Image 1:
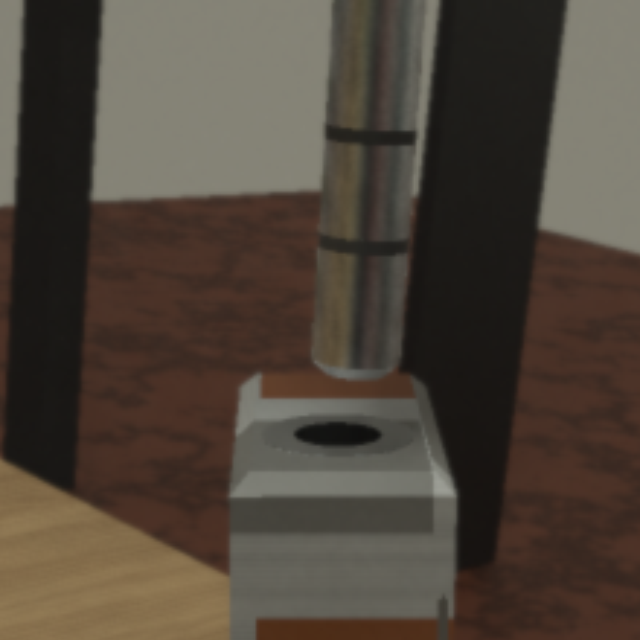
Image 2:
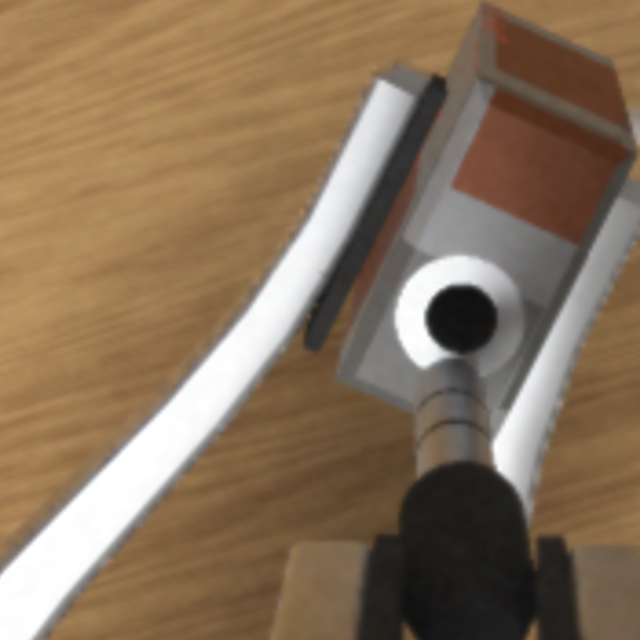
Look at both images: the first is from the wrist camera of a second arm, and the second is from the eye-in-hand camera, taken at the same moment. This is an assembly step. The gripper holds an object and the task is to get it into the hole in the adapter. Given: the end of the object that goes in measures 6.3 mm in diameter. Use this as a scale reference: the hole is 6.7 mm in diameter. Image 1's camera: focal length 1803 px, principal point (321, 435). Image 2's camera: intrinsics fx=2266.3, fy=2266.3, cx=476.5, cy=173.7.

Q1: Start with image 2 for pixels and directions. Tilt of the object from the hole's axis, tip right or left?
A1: Left
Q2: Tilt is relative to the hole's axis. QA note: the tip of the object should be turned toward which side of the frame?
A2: Right
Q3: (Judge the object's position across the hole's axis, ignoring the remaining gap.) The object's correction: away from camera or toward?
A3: Toward the camera.
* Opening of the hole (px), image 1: (337, 434)
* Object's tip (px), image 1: (355, 372)
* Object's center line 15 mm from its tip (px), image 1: (368, 162)
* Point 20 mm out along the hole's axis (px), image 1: (339, 167)
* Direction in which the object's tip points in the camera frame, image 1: [-0.06, 0.96, 0.26]
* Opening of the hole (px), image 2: (461, 318)
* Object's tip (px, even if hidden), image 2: (448, 389)
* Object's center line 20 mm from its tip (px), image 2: (456, 472)
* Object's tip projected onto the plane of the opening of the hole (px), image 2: (449, 368)
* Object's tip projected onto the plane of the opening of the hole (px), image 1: (354, 452)
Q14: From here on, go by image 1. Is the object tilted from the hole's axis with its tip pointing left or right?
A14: Left
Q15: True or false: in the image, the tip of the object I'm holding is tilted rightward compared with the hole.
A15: False
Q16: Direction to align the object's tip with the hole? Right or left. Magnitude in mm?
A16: 1.2 mm left
